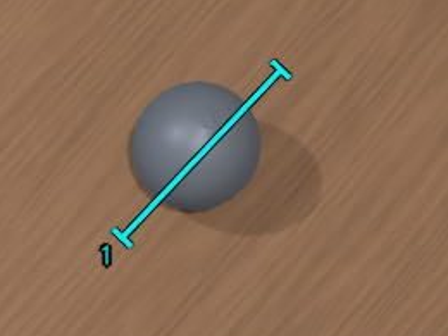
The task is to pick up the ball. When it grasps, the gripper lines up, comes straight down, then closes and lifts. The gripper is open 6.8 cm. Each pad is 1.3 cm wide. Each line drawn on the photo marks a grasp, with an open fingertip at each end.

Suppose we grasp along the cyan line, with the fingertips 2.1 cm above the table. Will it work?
Yes
